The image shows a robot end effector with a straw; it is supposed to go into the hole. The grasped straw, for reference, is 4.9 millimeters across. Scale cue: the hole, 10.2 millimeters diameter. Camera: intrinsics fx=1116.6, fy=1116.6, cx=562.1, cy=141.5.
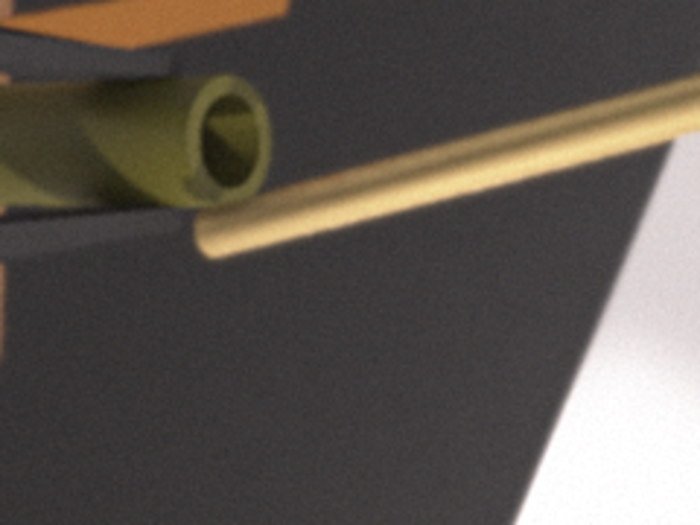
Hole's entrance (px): x=231, y=141
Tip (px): x=210, y=233
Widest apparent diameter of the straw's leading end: 49 px
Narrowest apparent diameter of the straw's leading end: 29 px
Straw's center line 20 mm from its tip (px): x=386, y=186
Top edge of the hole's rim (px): x=231, y=93
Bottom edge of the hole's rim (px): x=230, y=189
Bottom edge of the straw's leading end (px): x=215, y=257
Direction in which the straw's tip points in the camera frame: [-0.92, 0.25, 0.30]
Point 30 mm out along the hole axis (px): x=487, y=138
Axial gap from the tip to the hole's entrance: 2.7 mm
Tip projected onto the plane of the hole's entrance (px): x=188, y=232
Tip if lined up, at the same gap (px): x=252, y=141

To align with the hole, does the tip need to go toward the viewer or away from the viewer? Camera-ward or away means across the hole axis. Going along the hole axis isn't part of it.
Away

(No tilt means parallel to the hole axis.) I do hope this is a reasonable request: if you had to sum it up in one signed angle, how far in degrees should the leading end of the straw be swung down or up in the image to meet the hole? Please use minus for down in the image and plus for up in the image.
+14°

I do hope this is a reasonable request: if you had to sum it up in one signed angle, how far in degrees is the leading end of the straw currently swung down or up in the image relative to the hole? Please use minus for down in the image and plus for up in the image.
-14°

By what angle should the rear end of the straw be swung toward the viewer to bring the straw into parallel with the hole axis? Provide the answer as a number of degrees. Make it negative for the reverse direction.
3

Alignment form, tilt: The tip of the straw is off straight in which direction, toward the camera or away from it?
The tip is off straight by 3° toward the camera.
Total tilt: 14°
